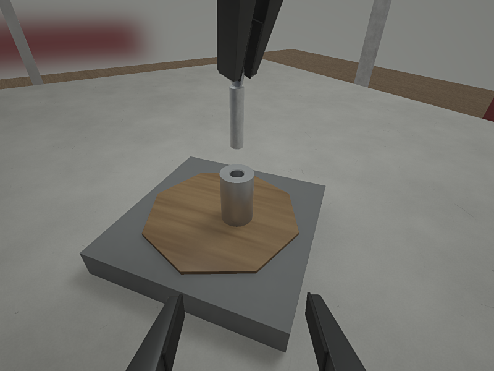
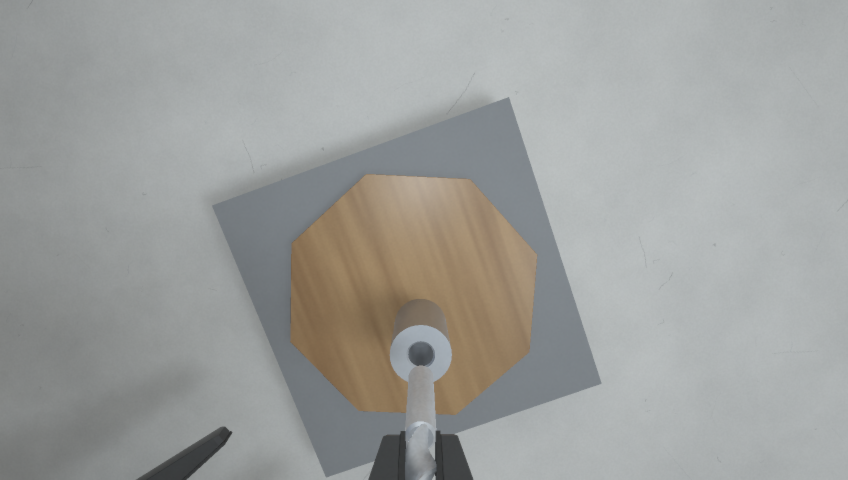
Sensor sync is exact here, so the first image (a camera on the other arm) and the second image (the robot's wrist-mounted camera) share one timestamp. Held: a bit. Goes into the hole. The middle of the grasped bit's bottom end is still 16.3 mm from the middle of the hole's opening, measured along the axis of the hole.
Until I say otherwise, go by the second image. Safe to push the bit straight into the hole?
Yes. It's lined up and straight, so push it straight in.
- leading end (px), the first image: (236, 146)
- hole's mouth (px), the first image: (237, 173)
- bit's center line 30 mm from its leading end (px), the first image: (236, 88)
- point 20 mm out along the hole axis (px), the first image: (237, 140)
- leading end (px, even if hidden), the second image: (420, 376)
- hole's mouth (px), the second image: (420, 355)
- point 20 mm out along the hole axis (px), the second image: (421, 382)
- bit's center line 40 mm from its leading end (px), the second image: (420, 461)
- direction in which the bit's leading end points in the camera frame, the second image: [0.00, -0.14, 0.99]
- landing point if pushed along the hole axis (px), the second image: (420, 354)
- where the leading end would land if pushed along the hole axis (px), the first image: (236, 173)
